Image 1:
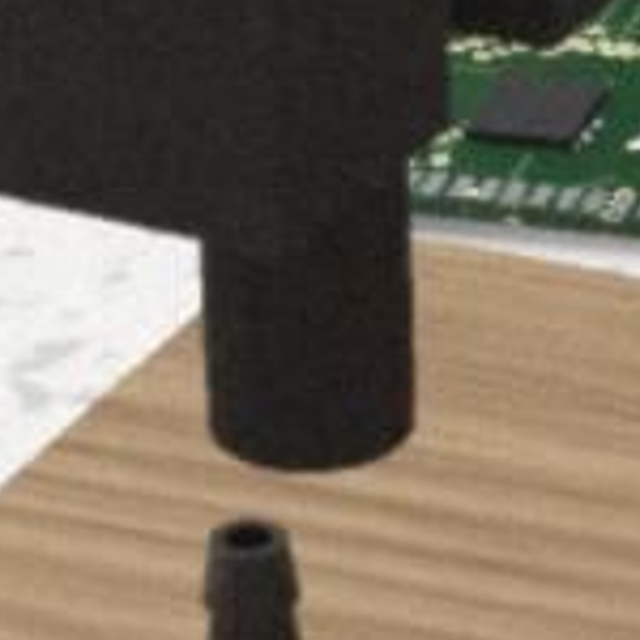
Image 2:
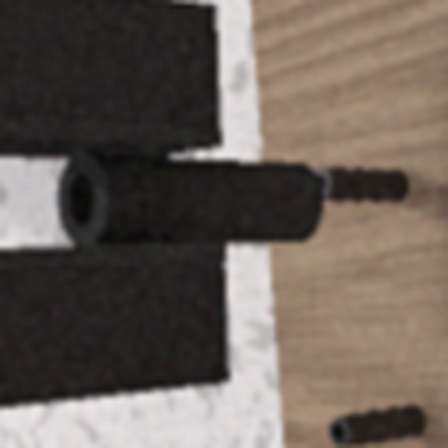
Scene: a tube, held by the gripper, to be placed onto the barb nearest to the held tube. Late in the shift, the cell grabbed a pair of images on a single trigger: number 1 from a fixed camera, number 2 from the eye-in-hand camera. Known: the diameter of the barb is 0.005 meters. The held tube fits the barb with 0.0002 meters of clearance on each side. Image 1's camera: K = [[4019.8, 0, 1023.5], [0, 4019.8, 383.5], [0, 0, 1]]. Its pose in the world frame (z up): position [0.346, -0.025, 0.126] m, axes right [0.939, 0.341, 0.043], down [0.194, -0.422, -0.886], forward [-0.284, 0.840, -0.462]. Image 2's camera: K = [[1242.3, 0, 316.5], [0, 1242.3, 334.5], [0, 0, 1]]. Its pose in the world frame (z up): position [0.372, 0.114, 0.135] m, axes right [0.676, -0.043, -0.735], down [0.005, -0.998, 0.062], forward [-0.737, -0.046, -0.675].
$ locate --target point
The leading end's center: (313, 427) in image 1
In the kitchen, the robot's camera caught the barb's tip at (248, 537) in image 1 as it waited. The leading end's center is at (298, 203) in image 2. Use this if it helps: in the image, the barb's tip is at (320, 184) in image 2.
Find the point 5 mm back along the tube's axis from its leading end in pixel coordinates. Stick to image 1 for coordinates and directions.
(309, 334)

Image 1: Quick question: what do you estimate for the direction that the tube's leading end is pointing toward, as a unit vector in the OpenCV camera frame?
[-0.04, 0.89, 0.46]

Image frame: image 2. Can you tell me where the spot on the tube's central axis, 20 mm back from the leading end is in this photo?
(163, 201)

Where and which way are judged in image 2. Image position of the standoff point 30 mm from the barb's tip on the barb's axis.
(124, 178)

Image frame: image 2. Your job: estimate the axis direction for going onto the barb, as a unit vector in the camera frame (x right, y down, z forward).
[0.74, -0.06, 0.67]

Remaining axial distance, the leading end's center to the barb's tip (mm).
8.9 mm

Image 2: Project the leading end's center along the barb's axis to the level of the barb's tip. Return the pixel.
(351, 203)

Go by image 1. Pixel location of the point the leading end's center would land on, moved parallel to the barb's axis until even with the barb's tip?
(320, 588)

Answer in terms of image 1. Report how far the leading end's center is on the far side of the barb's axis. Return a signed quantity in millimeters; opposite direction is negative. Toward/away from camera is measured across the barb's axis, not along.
-5.4

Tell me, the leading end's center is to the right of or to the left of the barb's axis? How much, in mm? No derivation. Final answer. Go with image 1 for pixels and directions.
3.4 mm right
